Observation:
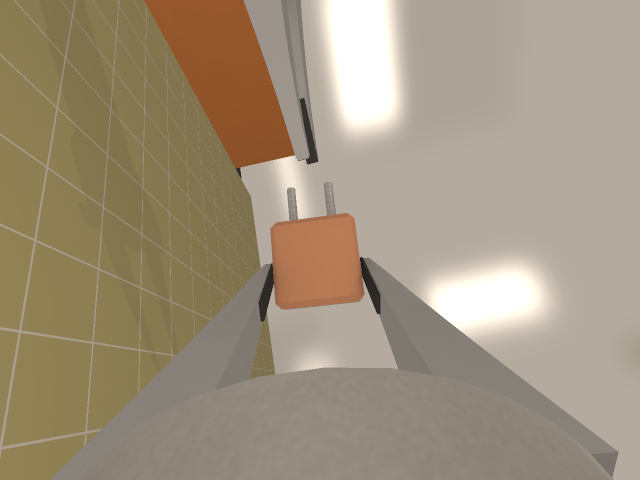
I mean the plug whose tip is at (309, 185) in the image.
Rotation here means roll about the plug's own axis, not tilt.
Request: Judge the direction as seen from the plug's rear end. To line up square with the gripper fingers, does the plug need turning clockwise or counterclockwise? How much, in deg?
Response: 7° clockwise

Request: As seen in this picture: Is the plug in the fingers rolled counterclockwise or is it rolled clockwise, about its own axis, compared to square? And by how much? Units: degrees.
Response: 7° counterclockwise

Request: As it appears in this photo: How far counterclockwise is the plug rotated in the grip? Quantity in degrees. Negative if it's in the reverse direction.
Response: 7

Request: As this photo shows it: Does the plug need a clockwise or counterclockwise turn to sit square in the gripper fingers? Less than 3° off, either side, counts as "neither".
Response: clockwise
